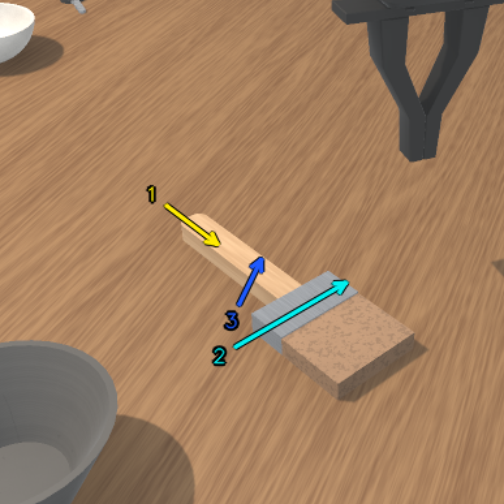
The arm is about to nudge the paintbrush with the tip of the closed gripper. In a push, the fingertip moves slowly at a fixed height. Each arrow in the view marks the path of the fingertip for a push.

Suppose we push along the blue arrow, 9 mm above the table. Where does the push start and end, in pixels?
From [239, 304] to [261, 259]

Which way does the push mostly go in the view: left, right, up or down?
up

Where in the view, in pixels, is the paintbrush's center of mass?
[296, 304]

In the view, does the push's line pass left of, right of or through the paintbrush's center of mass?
Left of it

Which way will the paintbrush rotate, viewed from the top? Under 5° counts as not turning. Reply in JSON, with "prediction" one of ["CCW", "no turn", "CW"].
{"prediction": "CW"}
